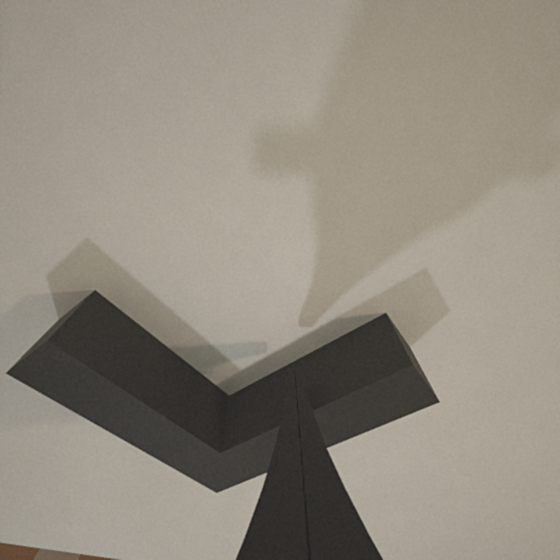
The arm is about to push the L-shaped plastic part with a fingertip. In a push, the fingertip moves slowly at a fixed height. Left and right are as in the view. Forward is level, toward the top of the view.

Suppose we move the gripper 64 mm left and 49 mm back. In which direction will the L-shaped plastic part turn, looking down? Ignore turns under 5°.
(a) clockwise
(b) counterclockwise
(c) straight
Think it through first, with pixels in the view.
The push goes from [294, 373] to [172, 438].
In the view, it goes mostly left.
The center of mass is at [233, 400]. Projected to the push's height, it's at [232, 405].
The push's line passes through the center of mass.
Pushing left, through the center of mass, slides it with almost no turn.
Answer: c

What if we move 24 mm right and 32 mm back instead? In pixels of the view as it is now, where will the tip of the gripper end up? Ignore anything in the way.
[340, 416]

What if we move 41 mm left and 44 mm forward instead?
[188, 293]
